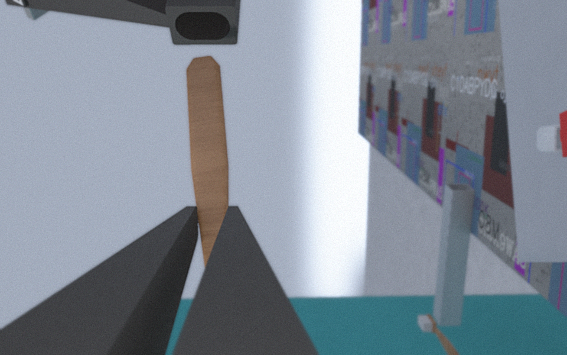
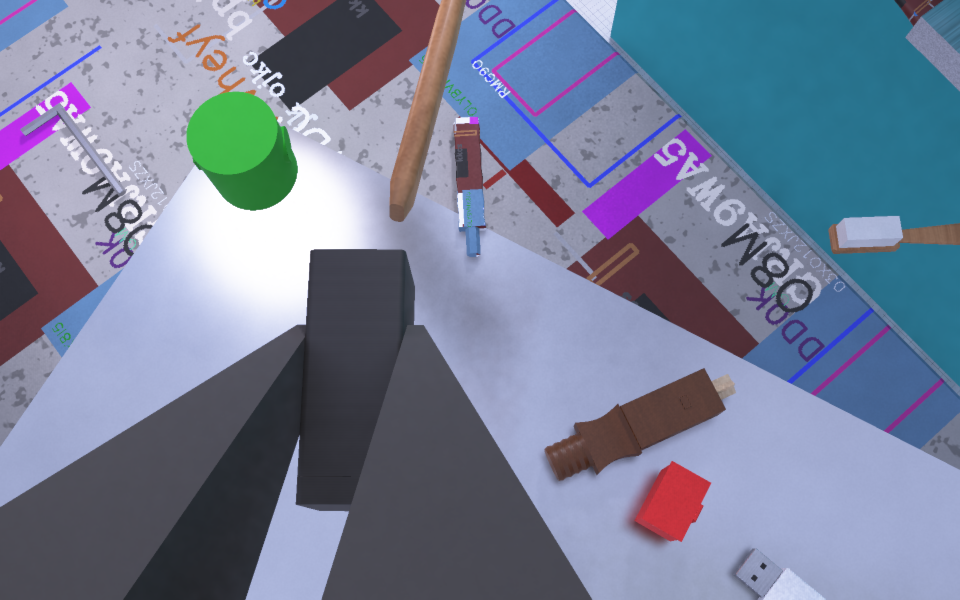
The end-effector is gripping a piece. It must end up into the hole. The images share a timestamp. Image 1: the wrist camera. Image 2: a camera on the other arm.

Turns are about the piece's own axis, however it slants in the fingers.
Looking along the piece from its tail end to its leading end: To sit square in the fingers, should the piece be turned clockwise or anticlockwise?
clockwise
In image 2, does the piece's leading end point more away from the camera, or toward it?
toward
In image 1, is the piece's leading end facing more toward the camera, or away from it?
away
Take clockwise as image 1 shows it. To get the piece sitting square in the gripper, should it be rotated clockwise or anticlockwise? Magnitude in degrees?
clockwise, 3.9°
